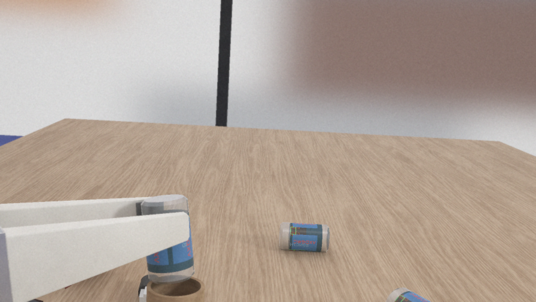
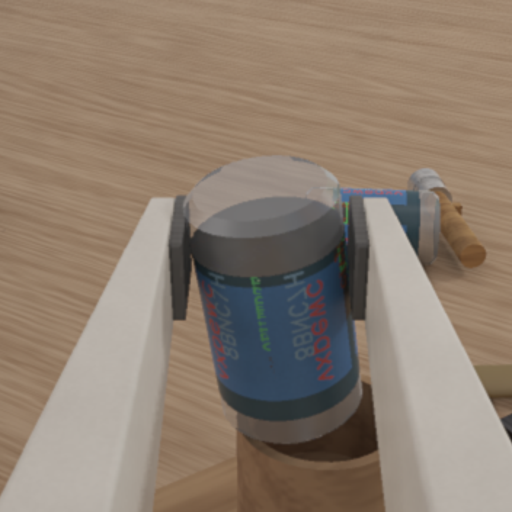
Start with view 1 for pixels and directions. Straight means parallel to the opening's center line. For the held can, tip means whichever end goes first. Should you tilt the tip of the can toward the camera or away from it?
away

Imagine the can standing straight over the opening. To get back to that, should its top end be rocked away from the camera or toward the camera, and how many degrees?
Toward the camera, 5 degrees.

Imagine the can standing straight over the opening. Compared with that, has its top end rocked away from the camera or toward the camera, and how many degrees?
Away from the camera, 5 degrees.

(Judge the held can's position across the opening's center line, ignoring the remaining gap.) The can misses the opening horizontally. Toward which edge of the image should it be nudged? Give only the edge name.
right

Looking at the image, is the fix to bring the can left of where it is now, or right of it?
The fix is to bring it right.

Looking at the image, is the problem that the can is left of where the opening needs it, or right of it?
It's left of it.

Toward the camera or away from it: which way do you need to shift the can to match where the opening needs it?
Toward

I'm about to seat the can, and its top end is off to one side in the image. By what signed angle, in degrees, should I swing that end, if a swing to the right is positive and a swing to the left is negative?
7°

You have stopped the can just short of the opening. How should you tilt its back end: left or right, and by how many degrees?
Right, 7°

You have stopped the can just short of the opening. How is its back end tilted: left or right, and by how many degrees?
Left, 7°
